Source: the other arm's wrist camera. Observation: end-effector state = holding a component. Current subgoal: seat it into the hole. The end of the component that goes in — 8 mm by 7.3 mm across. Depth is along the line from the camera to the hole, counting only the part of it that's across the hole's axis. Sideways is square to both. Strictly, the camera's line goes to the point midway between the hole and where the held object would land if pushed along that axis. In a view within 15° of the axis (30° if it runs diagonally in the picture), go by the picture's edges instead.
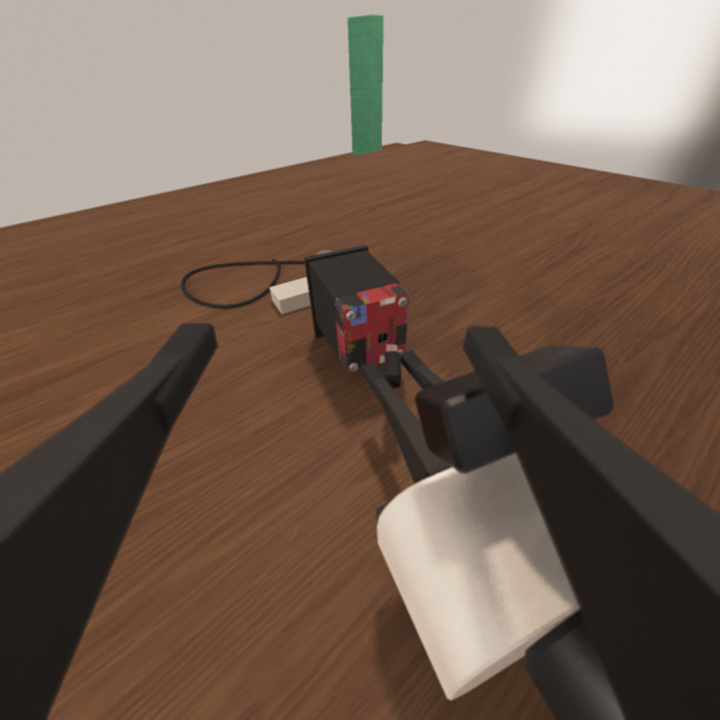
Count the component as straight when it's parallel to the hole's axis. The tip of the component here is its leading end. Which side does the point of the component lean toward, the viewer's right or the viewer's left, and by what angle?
The viewer's right, 17.4°

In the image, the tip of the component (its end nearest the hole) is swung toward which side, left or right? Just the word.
right

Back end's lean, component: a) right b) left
b

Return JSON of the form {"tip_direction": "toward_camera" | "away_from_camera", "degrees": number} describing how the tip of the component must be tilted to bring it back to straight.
{"tip_direction": "toward_camera", "degrees": 20.8}
